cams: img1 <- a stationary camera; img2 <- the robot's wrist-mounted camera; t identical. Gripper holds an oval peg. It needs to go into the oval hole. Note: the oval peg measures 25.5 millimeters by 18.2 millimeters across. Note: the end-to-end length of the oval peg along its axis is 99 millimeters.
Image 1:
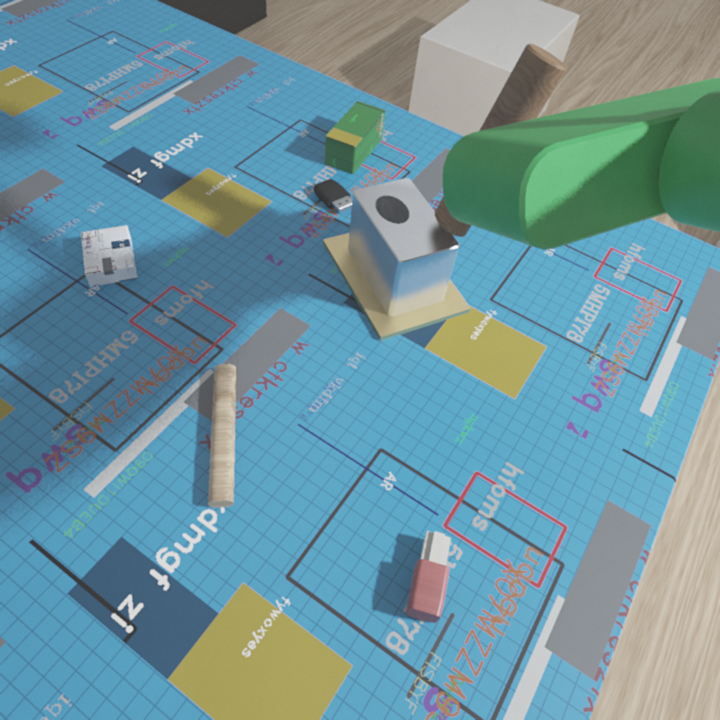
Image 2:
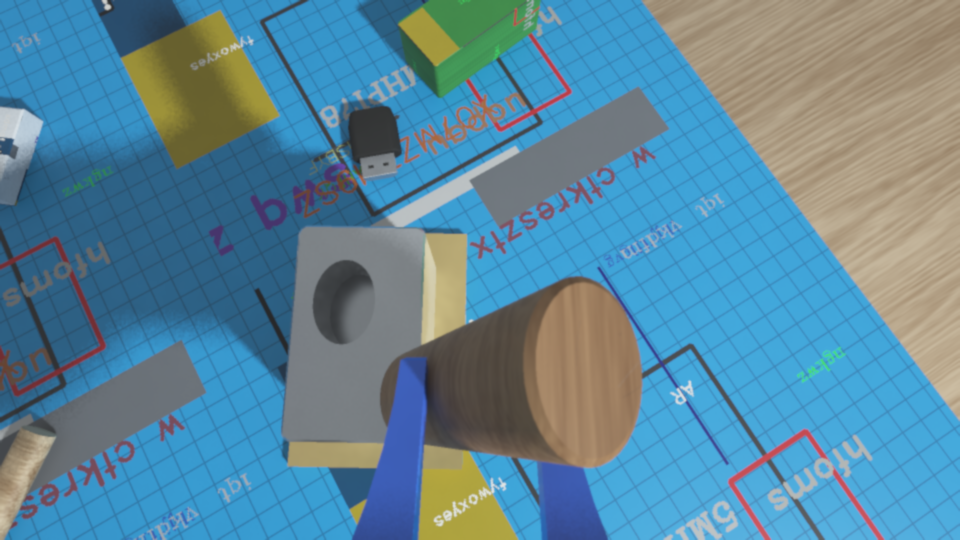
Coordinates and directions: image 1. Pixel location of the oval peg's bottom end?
x=449, y=224
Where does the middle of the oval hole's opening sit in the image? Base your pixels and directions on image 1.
x=392, y=209
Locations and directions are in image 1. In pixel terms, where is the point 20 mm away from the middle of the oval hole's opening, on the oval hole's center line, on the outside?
x=396, y=181
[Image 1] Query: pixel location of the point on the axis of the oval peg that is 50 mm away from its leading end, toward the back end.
x=493, y=147
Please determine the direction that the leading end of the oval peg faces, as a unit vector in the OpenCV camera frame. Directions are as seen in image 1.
[-0.38, 0.68, 0.63]
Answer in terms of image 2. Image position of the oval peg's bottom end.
x=410, y=396
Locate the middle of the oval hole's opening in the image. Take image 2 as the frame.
x=343, y=301
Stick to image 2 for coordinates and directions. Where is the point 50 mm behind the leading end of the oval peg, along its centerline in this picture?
x=467, y=387
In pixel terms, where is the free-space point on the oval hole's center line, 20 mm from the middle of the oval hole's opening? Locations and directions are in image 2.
x=327, y=288
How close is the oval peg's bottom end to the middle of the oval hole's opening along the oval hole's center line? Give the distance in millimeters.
5.0 mm
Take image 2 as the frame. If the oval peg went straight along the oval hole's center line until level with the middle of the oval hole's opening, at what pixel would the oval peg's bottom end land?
x=412, y=396
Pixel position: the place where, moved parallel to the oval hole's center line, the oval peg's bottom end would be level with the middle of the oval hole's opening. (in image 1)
x=447, y=231
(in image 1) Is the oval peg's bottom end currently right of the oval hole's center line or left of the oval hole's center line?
Right
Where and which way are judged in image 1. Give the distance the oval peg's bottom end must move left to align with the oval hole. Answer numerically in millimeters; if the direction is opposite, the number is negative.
+34.8
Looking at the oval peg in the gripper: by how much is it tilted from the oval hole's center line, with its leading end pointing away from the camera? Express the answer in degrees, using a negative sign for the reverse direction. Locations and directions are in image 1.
-14
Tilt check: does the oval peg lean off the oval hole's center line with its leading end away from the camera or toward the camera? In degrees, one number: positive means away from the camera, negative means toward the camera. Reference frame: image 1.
-14
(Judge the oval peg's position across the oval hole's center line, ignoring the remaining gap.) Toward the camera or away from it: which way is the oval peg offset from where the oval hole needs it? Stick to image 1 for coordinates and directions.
Toward
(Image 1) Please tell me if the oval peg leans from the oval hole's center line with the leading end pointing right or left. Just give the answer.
Left
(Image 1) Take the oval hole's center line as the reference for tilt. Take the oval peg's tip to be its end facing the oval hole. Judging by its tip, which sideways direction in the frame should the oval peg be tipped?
Right
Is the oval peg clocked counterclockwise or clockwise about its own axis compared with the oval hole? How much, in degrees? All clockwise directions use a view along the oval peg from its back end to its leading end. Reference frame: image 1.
Counterclockwise, 1 deg
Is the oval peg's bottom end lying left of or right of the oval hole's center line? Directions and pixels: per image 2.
Right
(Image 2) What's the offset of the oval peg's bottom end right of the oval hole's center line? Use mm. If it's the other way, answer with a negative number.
+21.9
